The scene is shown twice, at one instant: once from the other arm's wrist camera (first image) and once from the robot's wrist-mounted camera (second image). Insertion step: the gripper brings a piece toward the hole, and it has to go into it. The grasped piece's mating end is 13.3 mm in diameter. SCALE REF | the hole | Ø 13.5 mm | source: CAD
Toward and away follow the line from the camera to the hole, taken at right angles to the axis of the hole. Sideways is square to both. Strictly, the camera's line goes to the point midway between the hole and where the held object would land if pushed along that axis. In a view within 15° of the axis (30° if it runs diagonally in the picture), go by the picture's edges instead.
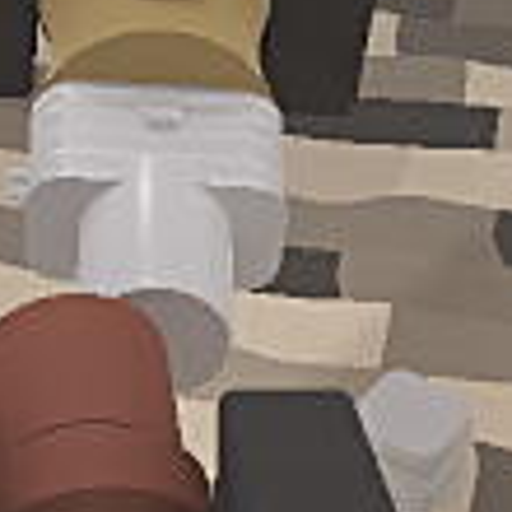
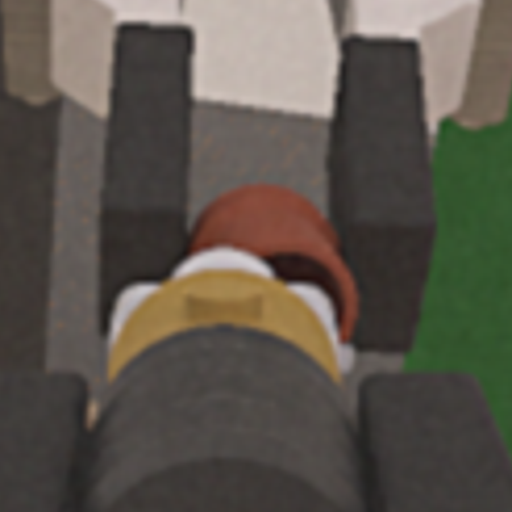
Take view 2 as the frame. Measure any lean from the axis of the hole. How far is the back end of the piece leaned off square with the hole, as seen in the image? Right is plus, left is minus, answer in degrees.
-6°
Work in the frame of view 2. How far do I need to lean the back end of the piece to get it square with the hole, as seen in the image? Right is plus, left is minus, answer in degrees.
6°
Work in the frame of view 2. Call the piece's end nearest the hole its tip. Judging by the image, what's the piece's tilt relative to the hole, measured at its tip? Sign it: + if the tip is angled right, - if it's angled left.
6°
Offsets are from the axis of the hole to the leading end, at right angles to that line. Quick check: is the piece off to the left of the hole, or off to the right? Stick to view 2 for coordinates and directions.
It's off to the left.
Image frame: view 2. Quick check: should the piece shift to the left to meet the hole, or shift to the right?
It should shift to the right.
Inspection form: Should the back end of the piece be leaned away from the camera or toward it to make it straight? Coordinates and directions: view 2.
The back end should be leaned 3° away from the camera.
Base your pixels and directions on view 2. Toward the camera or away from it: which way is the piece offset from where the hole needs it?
Toward
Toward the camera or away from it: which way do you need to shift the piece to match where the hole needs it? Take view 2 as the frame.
Away
